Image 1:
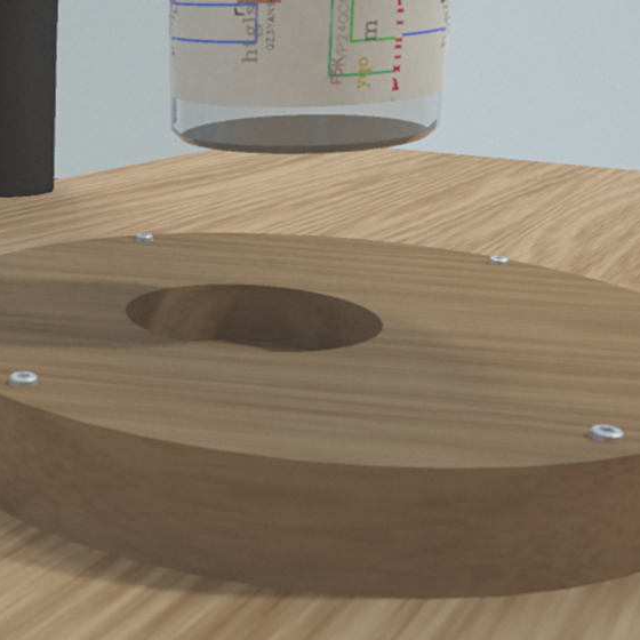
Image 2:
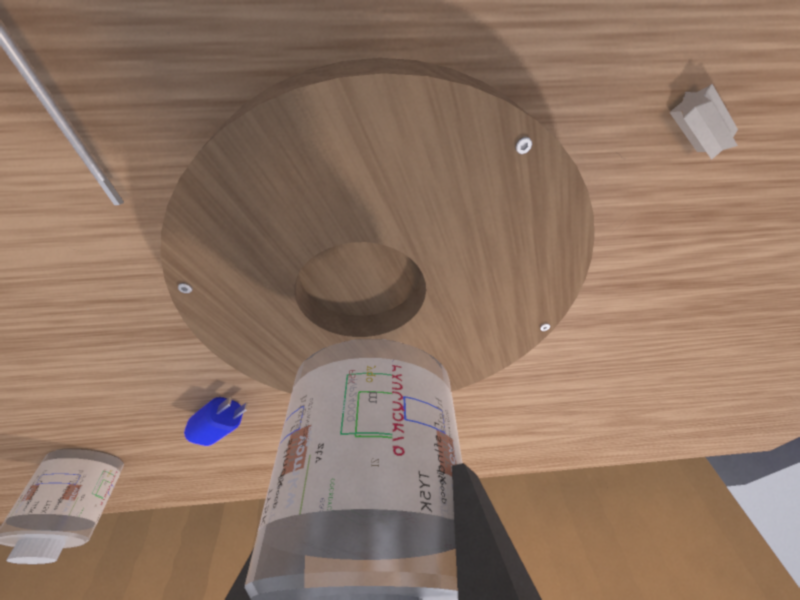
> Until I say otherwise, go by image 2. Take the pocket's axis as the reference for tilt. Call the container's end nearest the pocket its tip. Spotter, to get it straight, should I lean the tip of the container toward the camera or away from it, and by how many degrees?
Toward the camera, 2°
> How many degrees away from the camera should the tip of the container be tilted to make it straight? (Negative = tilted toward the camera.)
-2°
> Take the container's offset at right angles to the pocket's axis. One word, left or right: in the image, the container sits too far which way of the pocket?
right
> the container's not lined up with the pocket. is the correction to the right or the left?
to the left
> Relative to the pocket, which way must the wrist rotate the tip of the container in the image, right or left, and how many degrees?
Left, 4 degrees
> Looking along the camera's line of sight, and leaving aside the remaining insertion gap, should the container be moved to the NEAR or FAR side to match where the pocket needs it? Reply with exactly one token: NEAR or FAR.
NEAR
